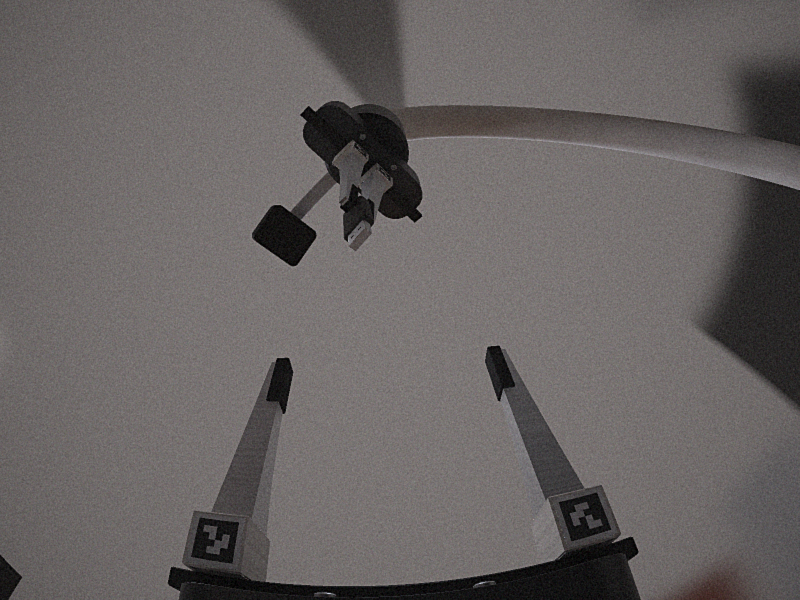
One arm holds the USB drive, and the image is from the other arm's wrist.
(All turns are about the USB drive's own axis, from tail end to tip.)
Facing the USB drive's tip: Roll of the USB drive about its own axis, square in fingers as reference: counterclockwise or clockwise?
Counterclockwise
